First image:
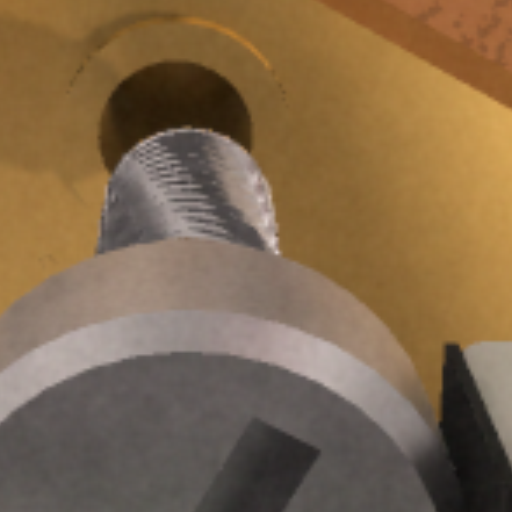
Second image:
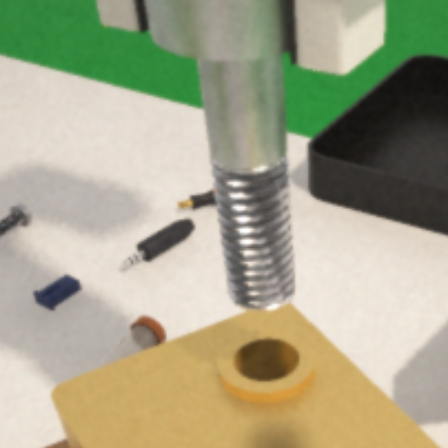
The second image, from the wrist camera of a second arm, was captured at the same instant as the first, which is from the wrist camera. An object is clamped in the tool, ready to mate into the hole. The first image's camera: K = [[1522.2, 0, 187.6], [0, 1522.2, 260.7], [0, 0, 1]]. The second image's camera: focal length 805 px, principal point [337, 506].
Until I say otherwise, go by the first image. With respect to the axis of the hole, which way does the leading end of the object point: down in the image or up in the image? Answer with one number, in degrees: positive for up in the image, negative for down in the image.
0.0
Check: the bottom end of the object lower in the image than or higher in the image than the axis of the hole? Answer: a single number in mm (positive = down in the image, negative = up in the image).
1
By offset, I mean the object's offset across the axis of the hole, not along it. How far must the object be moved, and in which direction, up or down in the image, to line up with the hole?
1 mm up
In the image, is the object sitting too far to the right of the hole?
Yes
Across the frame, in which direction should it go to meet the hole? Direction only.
left
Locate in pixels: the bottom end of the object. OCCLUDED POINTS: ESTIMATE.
[188, 205]
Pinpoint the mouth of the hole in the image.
[175, 136]
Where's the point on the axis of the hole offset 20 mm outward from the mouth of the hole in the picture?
[174, 178]
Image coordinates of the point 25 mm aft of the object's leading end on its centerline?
[188, 277]
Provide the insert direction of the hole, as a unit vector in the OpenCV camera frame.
[0.00, -0.33, 0.94]
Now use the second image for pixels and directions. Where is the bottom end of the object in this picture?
[262, 292]
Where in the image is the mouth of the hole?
[266, 359]
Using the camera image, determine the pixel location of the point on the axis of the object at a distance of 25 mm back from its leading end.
[254, 212]
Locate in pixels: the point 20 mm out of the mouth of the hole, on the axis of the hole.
[261, 306]
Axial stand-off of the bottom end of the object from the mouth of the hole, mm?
26 mm
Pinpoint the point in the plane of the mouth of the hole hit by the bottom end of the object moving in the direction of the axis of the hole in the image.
[268, 363]
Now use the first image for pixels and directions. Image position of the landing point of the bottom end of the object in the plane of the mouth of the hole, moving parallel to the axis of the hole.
[188, 147]
